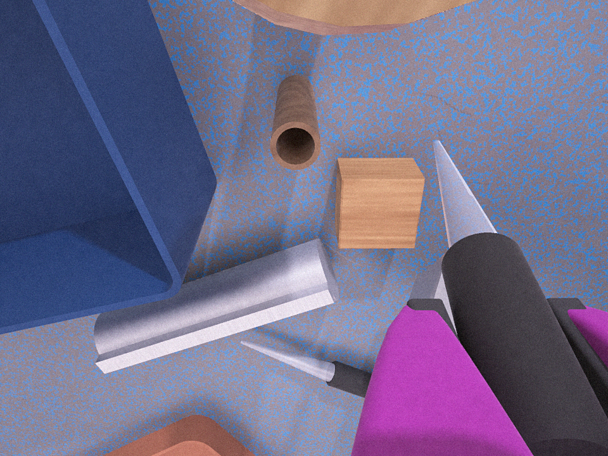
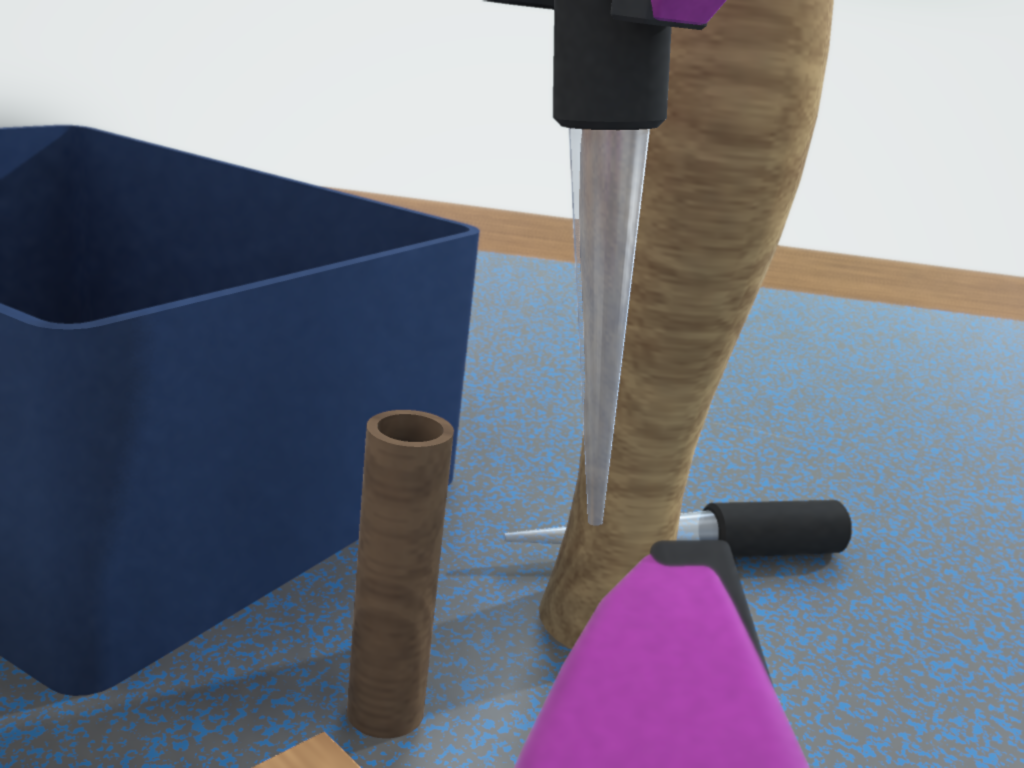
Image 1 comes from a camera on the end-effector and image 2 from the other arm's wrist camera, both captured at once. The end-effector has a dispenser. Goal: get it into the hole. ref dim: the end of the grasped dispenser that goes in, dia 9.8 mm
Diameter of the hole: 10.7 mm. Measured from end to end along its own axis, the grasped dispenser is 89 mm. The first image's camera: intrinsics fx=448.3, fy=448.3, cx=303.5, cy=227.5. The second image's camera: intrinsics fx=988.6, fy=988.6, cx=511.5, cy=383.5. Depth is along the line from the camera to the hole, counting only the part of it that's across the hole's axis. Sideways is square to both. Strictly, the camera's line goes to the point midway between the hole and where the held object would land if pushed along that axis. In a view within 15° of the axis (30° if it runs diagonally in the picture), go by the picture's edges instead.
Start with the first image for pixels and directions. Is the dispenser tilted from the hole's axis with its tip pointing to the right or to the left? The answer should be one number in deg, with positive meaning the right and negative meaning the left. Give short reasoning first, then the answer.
Tip at x=436, y=143
50 mm back along its center line: x=477, y=252
If it were straight, that would be at x=512, y=242
The difference has a component of 36.3 px to the left
At about 5.88 px/mm, that's 36.3 / 5.88 = 6.2 mm
Its rear end leans asin(6.2 / 50) = 7° that way, so its tip points to the right
Answer: 7
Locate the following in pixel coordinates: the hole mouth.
x=295, y=146
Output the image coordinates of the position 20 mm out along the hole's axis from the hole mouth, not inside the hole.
x=295, y=176
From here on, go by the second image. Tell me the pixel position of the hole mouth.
x=410, y=427
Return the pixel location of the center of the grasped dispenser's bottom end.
x=595, y=522
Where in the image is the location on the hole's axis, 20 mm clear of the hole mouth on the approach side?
x=420, y=309
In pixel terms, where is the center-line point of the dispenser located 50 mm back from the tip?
x=608, y=148
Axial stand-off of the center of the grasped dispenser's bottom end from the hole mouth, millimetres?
1.2 mm
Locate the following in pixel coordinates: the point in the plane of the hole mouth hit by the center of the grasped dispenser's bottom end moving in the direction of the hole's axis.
x=594, y=529
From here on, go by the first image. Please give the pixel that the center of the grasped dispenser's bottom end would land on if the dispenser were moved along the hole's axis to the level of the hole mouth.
x=435, y=142
